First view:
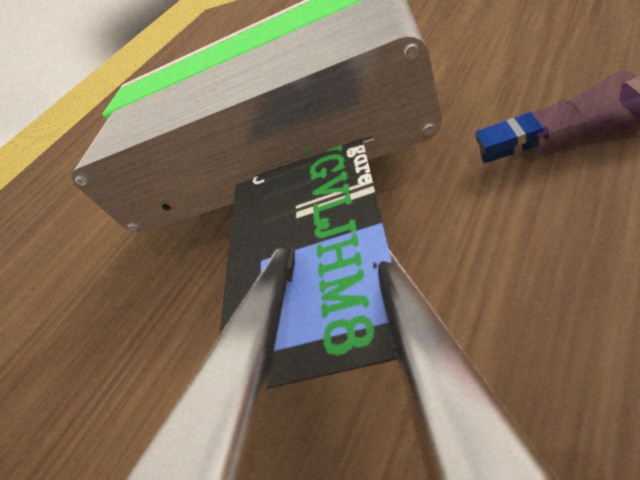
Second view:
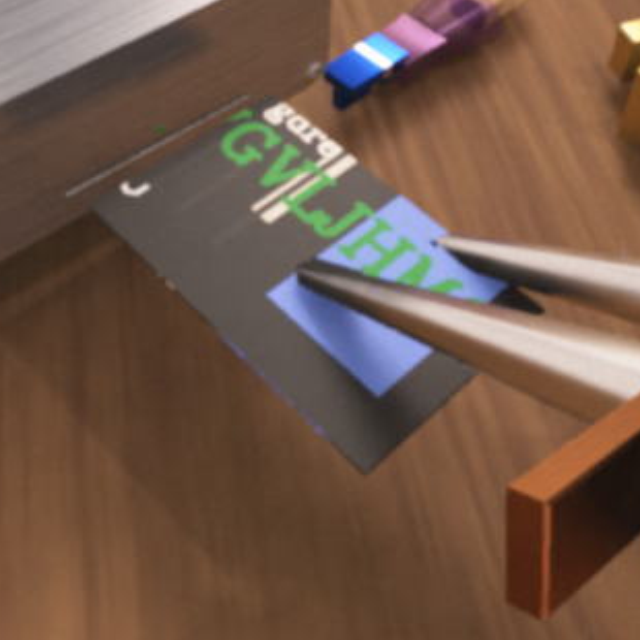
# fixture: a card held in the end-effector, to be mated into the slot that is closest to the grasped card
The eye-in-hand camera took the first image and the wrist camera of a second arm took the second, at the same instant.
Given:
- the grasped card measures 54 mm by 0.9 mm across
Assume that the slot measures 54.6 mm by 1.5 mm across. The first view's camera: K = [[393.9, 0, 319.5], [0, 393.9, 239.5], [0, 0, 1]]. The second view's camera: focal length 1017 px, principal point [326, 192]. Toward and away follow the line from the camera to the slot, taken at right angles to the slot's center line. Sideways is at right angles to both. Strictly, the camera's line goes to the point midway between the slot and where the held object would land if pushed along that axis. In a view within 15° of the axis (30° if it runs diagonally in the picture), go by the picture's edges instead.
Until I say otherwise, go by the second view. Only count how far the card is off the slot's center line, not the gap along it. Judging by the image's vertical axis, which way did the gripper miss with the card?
Up
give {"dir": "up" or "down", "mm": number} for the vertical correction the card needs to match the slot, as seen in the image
{"dir": "down", "mm": 2.4}
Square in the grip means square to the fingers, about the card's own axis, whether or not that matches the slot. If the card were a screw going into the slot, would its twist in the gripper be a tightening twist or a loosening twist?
It would be a loosening twist of 20 degrees.
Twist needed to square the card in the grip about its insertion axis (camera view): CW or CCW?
CW
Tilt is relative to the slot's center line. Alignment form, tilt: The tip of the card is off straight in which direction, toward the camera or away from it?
The tip is off straight by 4° toward the camera.
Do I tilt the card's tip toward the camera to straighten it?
No.
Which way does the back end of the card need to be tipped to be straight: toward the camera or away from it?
The back end needs to be tipped toward the camera.
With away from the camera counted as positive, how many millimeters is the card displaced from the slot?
-9.4 mm
